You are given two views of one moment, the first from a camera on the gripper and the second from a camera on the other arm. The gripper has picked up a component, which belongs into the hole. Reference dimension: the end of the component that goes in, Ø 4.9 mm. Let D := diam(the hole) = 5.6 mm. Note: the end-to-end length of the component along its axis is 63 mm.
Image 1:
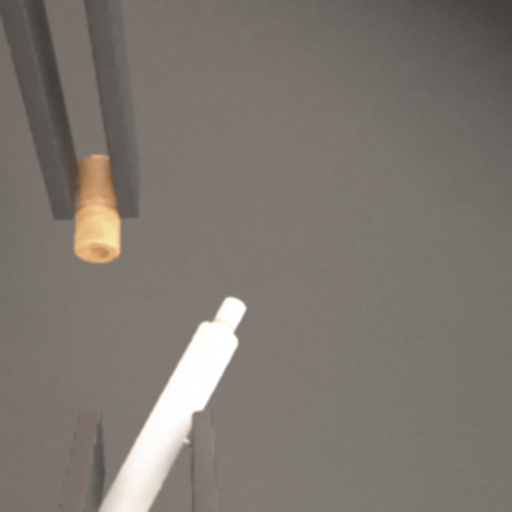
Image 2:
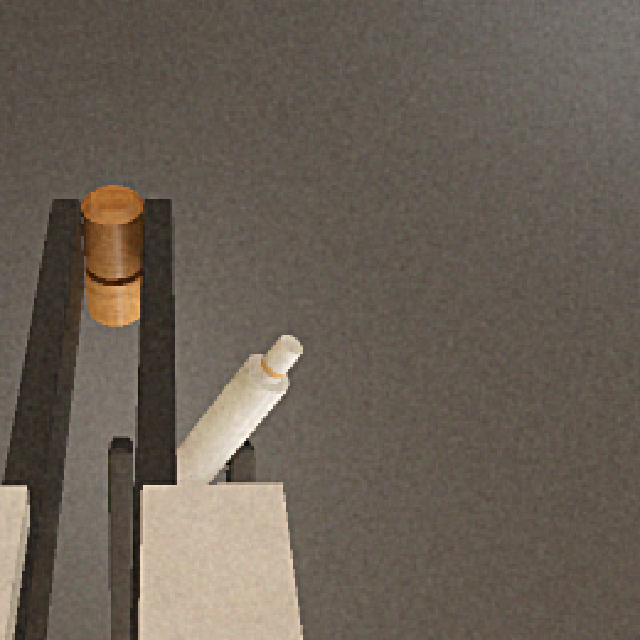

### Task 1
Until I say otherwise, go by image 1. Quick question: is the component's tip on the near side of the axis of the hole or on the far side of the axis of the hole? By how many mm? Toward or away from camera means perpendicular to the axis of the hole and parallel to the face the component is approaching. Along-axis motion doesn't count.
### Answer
far side, 1.5 mm

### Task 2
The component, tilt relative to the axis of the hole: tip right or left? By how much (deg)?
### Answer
right, 27.8 degrees
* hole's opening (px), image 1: (96, 252)
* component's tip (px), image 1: (235, 304)
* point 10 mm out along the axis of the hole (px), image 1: (95, 291)
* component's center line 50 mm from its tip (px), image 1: (130, 496)
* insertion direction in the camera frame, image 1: [-0.02, -0.94, 0.34]
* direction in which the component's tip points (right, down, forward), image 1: [0.45, -0.84, 0.31]
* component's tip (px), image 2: (291, 344)
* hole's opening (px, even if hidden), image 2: (116, 307)
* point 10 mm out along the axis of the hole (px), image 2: (118, 348)
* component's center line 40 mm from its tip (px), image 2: (188, 472)
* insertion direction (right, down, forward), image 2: [0.00, -0.80, -0.59]
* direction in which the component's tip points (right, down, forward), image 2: [0.46, -0.72, -0.51]
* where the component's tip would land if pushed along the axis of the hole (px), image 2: (295, 294)
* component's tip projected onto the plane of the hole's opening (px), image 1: (233, 256)

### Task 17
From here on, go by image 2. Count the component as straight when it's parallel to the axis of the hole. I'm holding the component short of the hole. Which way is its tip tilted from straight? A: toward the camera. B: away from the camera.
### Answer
B

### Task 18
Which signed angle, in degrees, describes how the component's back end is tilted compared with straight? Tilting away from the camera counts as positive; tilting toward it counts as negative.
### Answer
-2.2°
